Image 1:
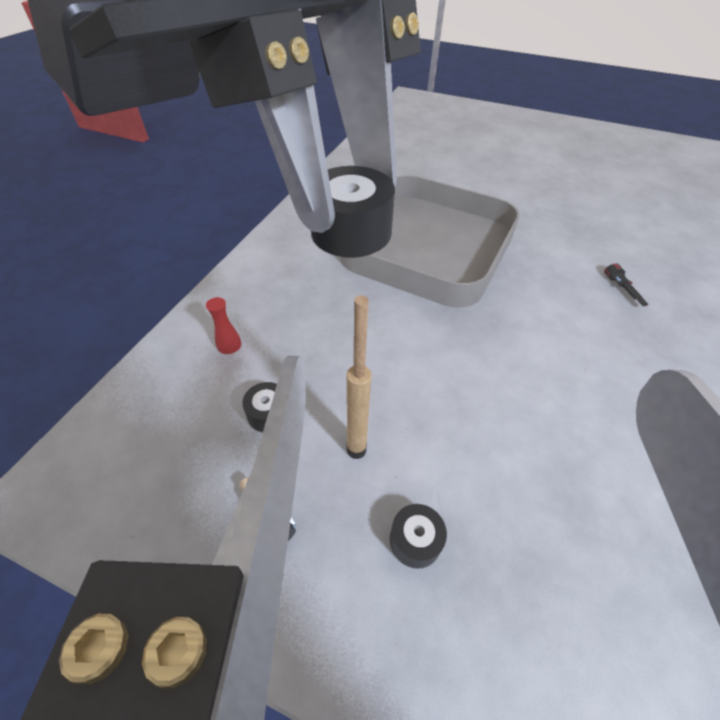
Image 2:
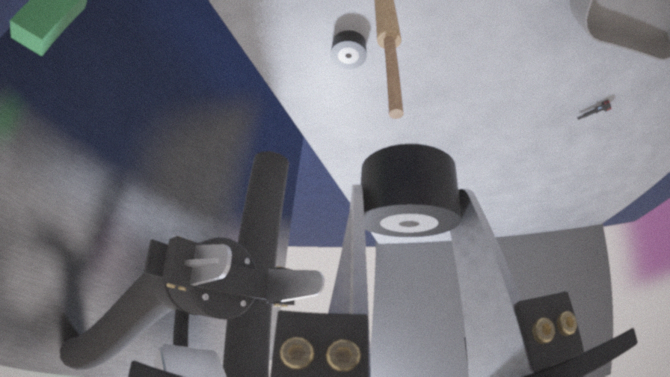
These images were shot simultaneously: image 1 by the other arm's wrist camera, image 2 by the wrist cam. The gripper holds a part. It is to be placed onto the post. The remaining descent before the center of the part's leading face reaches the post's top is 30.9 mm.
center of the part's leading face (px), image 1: [351, 233]
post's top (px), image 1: [361, 300]
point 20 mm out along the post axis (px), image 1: [362, 264]
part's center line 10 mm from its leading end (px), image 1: [351, 211]
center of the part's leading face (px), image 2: [408, 168]
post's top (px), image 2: [396, 114]
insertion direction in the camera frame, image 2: [0.07, -0.90, 0.43]
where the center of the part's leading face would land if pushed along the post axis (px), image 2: [403, 102]
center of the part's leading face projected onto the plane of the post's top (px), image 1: [351, 290]

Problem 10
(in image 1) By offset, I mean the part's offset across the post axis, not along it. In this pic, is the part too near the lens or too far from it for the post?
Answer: Too far

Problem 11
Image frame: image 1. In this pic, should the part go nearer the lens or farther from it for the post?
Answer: Nearer

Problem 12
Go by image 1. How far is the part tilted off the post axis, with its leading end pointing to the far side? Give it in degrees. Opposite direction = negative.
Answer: 1

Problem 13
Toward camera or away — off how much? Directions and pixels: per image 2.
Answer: 7.1 mm toward the camera.

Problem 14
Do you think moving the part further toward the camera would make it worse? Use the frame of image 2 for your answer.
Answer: Yes

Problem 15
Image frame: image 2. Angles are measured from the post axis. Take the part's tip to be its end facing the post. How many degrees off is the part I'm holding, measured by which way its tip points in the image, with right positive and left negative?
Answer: 2°

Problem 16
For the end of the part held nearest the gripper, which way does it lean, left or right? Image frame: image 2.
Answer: left

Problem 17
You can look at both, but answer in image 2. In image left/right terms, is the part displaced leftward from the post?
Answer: No

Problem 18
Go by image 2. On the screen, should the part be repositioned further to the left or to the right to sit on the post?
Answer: It should be repositioned further to the left.
